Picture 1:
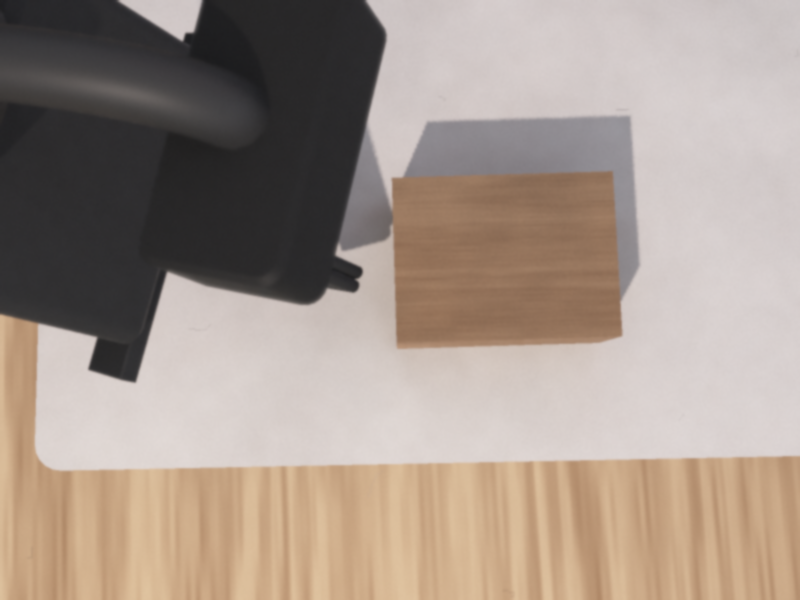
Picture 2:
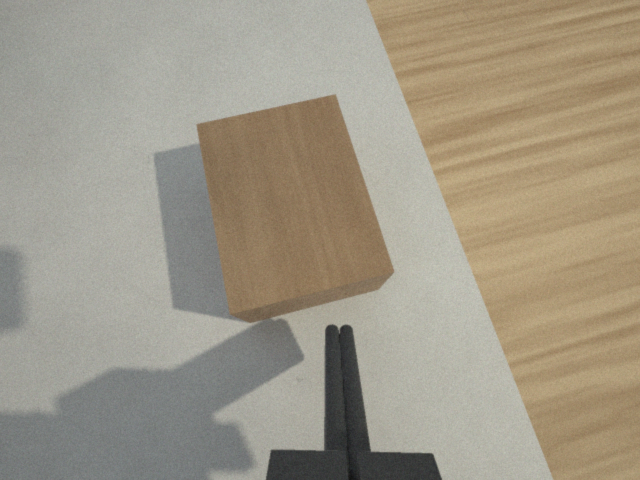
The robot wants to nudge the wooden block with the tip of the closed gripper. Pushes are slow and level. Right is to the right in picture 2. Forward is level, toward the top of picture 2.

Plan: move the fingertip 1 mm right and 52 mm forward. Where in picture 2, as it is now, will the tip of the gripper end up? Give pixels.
[339, 217]

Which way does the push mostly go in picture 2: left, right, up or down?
up

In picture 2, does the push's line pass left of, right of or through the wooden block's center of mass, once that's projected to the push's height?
Right of it

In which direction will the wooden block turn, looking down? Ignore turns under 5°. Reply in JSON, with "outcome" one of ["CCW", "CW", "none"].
{"outcome": "CCW"}
